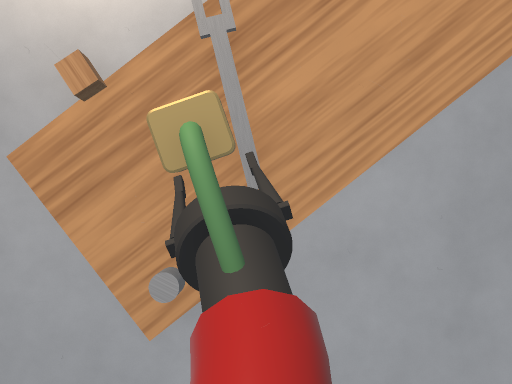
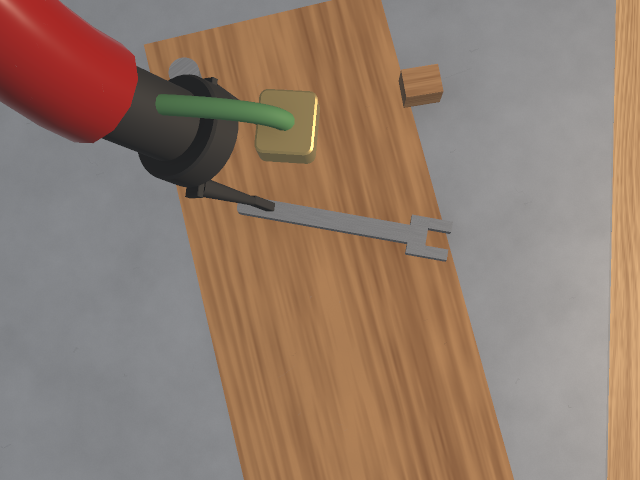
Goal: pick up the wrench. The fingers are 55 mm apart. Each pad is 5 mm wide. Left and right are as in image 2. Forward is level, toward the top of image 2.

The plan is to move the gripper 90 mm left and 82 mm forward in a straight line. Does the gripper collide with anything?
Yes
